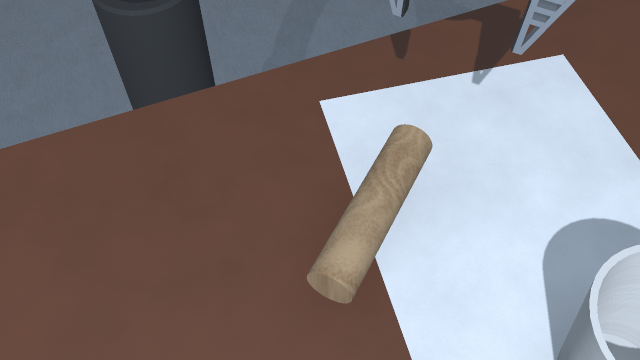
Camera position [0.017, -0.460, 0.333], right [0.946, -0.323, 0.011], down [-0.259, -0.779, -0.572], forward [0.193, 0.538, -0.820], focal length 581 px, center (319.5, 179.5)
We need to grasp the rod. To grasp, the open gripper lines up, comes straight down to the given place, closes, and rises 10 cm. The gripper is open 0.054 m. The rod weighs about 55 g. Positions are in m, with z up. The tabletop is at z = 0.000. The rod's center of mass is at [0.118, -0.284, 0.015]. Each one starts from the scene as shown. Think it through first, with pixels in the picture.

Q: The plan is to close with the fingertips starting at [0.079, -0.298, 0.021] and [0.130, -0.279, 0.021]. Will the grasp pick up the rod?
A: Open fingertips: [324, 238] and [388, 192]
Their height above the table: 0.021 m
Way in: a finger hits the rod at [386, 180].
Answer: No.

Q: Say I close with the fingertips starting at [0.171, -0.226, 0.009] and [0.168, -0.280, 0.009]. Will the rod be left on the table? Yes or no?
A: Open fingertips: [411, 128] and [440, 188]
Their height above the table: 0.009 m
Way in: clear.
The fingers overlap it by 0.021 m from their tips.
They meet a corner or a slope.
That's too steep for friction to hold.
Answer: Yes

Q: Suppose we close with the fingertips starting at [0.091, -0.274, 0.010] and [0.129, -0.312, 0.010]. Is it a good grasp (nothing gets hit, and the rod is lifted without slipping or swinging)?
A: Open fingertips: [328, 211] and [406, 244]
Their height above the table: 0.010 m
Way in: clear.
The fingers overlap it by 0.020 m from their tips.
Width at the pads: 0.029 m
Once gripped, the pads press on it head-on.
Weight: about 55 g
Center of mass: [374, 207], 0.013 m horizontally from the middle of where it's gripped
The pads can hold that.
Answer: Yes.

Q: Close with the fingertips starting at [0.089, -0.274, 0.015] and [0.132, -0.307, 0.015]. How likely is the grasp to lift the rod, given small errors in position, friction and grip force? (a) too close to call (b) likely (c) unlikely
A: Open fingertips: [326, 207] and [408, 232]
Their height above the table: 0.015 m
Way in: clear.
The fingers overlap it by 0.015 m from their tips.
Width at the pads: 0.031 m
Once gripped, the pads press on it about 10° from head-on.
Weight: about 55 g
Center of mass: [374, 207], 0.010 m horizontally from the middle of where it's gripped
The pads can hold that.
Answer: b

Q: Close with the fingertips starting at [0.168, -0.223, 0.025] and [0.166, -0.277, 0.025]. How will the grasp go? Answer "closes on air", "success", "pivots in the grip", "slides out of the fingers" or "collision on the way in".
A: Open fingertips: [409, 112] and [439, 172]
Their height above the table: 0.025 m
Way in: clear.
The fingers overlap it by 0.005 m from their tips.
They meet a corner or a slope.
That's too steep for friction to hold.
Answer: slides out of the fingers
